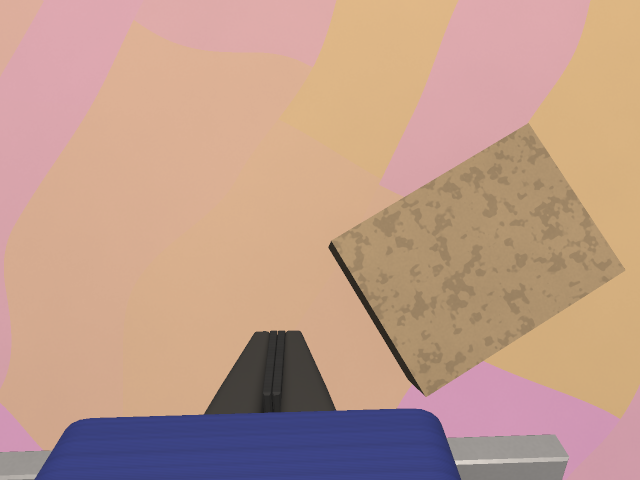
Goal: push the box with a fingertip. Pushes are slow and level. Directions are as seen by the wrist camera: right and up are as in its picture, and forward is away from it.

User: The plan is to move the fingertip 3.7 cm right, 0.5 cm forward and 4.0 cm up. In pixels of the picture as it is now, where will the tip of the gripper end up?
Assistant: (401, 210)

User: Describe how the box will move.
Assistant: It slides, and turns clockwise by about 30° (seen from above).
